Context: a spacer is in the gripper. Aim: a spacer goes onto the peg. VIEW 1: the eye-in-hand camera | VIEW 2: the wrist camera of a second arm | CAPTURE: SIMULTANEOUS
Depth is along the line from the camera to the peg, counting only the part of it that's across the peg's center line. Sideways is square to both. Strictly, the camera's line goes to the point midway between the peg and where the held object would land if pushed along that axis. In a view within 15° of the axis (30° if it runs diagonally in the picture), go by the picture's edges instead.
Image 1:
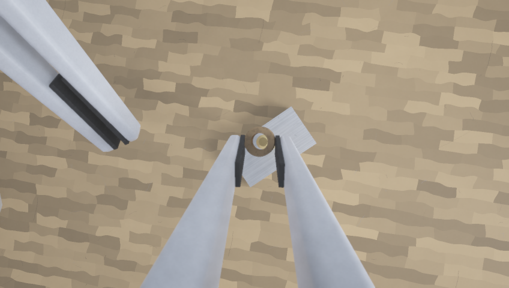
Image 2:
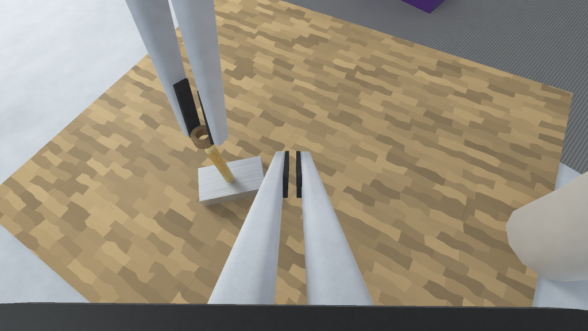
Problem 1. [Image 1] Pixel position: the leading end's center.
(261, 141)
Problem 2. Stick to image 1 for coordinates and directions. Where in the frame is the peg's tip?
(263, 141)
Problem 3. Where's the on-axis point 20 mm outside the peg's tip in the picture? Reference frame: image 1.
(259, 140)
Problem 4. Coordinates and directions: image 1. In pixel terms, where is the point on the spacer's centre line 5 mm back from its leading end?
(259, 141)
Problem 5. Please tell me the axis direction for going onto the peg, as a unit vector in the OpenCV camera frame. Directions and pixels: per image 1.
[0.10, 0.01, 0.99]
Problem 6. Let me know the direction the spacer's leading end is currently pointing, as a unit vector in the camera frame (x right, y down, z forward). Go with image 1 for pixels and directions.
[0.15, -0.08, 0.99]
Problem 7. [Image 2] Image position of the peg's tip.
(209, 148)
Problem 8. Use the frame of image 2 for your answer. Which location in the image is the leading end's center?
(204, 140)
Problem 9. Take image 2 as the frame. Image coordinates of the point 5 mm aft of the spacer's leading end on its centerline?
(203, 135)
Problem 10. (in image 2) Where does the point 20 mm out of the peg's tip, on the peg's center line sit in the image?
(200, 133)
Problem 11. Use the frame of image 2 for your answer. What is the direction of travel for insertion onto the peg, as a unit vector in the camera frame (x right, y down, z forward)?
[0.05, 0.45, 0.89]
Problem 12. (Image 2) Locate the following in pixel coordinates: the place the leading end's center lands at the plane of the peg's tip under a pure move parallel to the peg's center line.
(210, 148)
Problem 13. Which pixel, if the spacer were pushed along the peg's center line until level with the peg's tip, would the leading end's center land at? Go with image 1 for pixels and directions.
(263, 141)
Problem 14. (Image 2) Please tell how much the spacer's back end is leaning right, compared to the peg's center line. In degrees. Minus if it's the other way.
6
